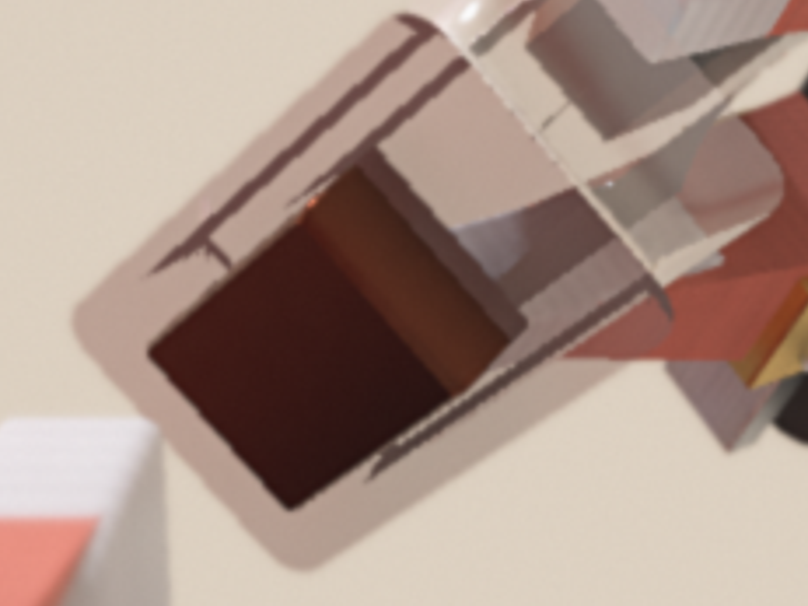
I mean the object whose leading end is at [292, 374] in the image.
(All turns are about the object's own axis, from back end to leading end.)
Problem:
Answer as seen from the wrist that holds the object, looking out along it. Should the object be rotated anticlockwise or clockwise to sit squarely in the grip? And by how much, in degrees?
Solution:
17.6 degrees clockwise
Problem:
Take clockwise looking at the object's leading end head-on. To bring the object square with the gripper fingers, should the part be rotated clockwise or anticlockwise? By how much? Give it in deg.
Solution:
17.6 degrees anticlockwise
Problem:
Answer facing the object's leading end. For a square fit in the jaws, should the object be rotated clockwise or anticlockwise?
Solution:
anticlockwise
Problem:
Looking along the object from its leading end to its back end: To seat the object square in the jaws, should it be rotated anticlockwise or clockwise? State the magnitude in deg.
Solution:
17.6 degrees anticlockwise
